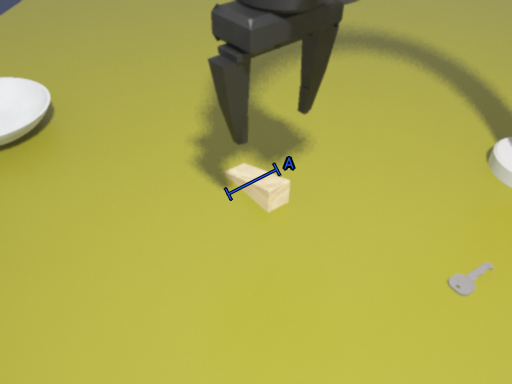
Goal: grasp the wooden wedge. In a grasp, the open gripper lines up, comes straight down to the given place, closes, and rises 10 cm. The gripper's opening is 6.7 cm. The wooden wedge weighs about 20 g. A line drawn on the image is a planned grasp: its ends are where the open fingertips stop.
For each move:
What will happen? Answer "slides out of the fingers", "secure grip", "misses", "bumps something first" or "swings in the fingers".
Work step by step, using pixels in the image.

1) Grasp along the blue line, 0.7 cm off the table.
Open fingertips: (228, 194) and (276, 169)
Way in: clear.
The fingers overlap it by 0.9 cm from their tips.
Width at the pads: 2.6 cm
Once gripped, the pads press on it head-on.
Weight: about 20 g
Center of mass: (261, 185), 1.3 cm horizontally from the middle of where it's gripped
The pads can hold that.
Answer: secure grip
